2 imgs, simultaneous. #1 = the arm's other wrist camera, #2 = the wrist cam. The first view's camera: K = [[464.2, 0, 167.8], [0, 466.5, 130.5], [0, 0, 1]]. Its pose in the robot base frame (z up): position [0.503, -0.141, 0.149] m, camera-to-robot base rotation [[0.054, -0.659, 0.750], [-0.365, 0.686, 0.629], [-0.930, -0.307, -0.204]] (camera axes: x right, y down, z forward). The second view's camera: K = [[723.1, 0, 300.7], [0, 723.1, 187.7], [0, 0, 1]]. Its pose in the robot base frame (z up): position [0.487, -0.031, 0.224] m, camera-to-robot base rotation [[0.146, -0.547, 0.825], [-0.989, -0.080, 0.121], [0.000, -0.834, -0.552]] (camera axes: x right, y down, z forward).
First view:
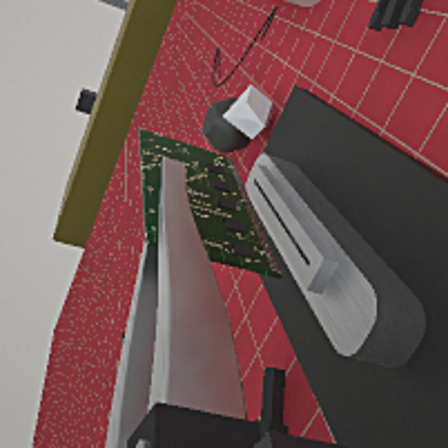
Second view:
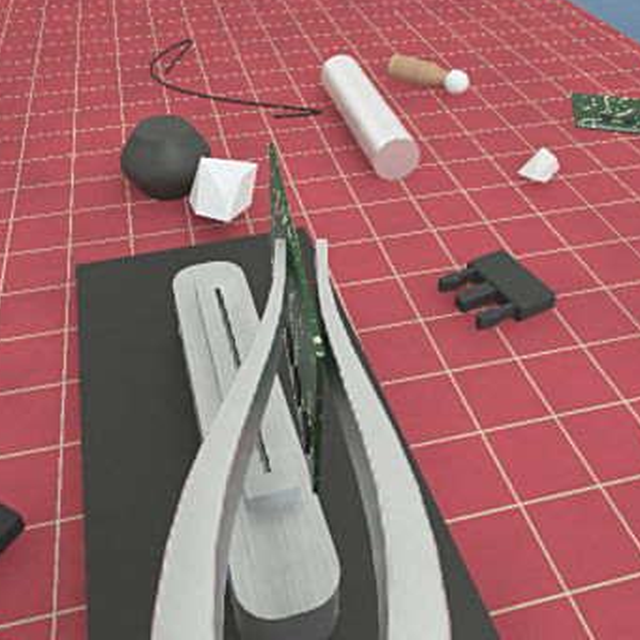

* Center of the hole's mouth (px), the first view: (276,214)
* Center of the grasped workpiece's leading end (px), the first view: (252,207)
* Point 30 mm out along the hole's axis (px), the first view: (222,198)
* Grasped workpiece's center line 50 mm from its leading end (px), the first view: (142,174)
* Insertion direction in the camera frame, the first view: [0.93, 0.31, 0.20]
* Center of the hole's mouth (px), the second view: (239,367)
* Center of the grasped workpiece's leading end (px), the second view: (291,363)
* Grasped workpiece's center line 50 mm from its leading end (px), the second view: (291,229)
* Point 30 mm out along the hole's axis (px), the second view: (234,300)
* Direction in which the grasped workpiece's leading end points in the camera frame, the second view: [-0.01, 0.82, 0.57]
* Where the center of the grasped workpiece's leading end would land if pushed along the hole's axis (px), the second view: (291,424)
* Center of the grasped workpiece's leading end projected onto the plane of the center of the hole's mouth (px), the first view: (307,224)
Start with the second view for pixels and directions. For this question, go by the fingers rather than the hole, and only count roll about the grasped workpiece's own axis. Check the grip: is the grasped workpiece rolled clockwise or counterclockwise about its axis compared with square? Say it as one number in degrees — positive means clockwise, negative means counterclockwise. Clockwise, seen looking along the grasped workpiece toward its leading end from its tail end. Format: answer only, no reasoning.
-9
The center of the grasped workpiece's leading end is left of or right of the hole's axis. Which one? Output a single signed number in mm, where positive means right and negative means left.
16.3
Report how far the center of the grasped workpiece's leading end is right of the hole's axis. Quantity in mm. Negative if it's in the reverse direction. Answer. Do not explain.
16.3
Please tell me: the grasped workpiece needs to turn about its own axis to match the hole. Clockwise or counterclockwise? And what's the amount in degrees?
Counterclockwise, 7 degrees
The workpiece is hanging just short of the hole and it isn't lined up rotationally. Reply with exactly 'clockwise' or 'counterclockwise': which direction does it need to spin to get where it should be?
counterclockwise
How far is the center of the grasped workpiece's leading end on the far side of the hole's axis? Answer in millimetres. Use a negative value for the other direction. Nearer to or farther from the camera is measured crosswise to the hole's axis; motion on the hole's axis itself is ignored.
-24.8
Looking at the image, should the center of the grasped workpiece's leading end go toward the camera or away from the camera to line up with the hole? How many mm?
Away, 24.8 mm
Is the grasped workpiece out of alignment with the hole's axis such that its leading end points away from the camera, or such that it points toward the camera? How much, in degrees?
Away, 2 degrees
